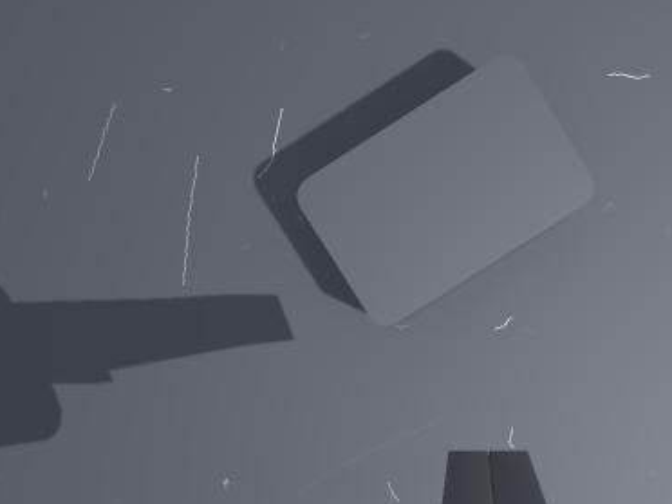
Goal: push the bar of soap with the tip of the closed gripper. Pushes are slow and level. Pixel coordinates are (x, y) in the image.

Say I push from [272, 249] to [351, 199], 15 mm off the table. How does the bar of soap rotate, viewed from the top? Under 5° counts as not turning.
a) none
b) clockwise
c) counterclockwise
b
